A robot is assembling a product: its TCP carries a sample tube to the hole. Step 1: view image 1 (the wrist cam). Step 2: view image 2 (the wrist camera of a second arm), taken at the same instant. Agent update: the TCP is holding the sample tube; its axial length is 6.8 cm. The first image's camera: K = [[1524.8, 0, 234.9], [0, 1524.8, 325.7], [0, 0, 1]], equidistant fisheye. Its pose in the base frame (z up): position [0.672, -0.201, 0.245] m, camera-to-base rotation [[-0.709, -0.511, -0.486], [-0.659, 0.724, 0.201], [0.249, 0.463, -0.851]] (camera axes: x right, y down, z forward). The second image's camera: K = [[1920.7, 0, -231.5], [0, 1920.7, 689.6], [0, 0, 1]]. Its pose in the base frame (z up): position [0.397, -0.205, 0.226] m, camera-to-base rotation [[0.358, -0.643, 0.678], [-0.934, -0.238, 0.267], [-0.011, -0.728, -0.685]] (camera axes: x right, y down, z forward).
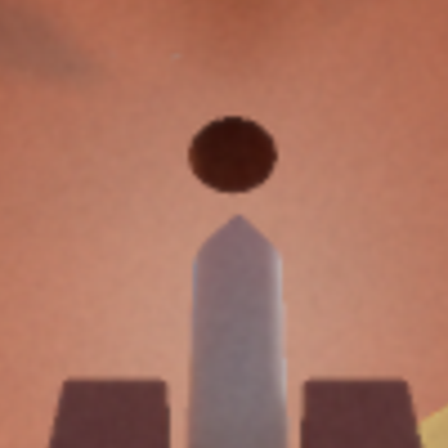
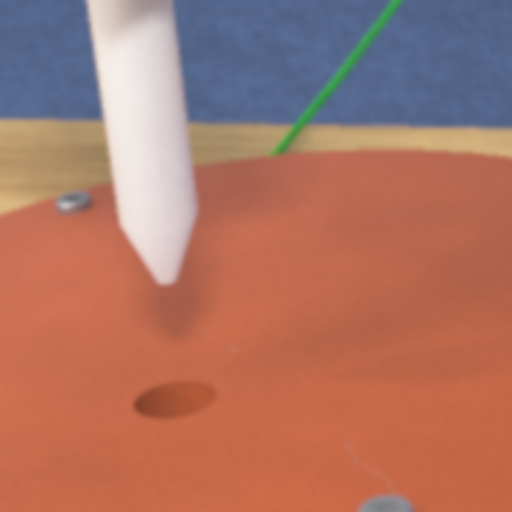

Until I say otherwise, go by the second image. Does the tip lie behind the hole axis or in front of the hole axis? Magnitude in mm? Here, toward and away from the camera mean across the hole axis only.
in front, 0.1 mm

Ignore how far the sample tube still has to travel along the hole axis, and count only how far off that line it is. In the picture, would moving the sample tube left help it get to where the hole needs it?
Yes
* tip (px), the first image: [237, 224]
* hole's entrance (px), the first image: [232, 155]
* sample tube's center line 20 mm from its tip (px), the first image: [237, 340]
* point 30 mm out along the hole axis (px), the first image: [232, 310]
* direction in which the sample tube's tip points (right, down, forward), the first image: [0.00, -0.60, 0.80]
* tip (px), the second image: [167, 280]
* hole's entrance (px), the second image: [174, 399]
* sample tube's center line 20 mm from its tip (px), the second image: [145, 116]
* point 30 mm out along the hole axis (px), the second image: [144, 165]
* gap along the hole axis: 15.7 mm
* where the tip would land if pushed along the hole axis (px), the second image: [182, 398]
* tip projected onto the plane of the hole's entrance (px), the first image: [237, 150]
